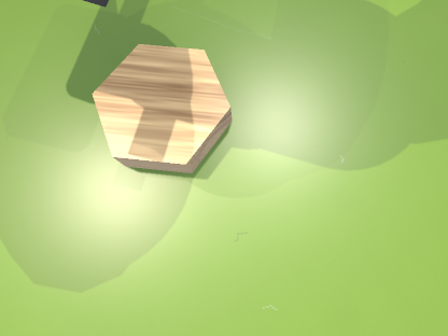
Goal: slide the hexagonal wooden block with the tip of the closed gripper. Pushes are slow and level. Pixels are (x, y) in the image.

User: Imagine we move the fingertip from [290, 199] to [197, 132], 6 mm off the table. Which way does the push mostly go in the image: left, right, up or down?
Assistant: left

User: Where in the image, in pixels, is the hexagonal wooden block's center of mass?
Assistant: [165, 108]

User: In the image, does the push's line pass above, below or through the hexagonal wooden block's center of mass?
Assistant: Through it

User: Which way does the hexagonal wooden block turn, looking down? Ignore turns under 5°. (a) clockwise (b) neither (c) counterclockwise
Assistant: b
